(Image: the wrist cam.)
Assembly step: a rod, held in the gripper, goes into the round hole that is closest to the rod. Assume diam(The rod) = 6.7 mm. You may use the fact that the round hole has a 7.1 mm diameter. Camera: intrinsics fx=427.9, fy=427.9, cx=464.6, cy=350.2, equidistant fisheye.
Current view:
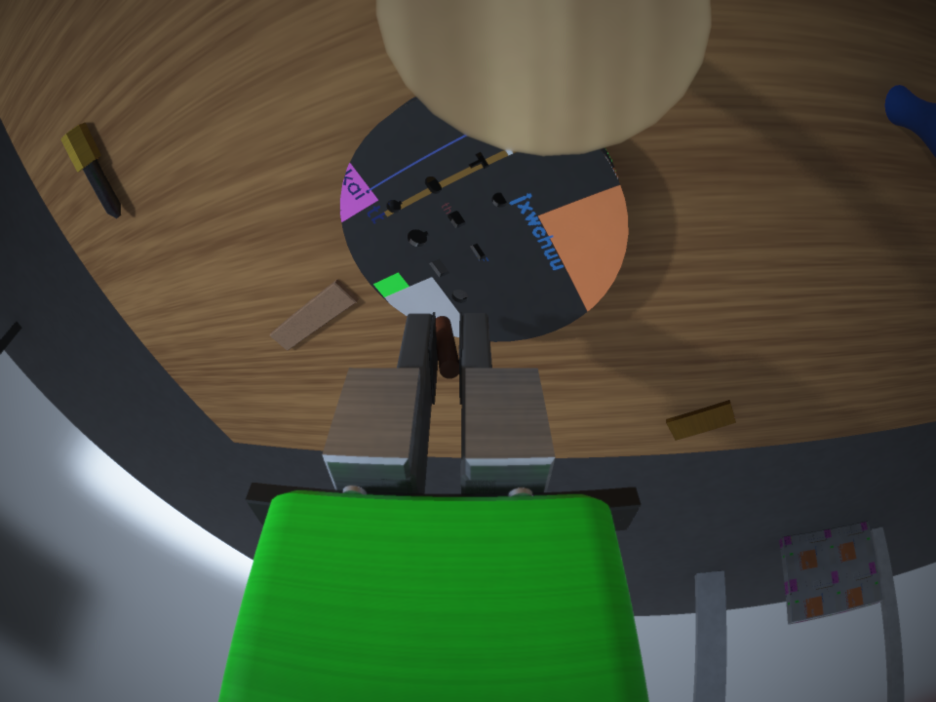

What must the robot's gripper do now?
Tilt the rod's tail end 12° left and 21° farther from the camera, pivoting on its tip. Shift the rod 3.5 mm right. Then guide it straight in.
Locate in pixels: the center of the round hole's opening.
(459, 296)
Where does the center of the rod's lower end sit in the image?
(442, 323)
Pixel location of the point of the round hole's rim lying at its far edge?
(457, 302)
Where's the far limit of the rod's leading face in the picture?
(440, 331)
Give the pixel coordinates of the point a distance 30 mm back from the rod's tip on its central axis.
(449, 364)
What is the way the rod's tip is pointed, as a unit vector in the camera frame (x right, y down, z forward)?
[-0.12, -0.48, 0.87]
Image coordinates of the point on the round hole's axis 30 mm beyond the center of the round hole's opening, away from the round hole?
(444, 348)
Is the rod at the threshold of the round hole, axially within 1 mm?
no
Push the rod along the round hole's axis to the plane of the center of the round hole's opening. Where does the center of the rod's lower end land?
(451, 294)
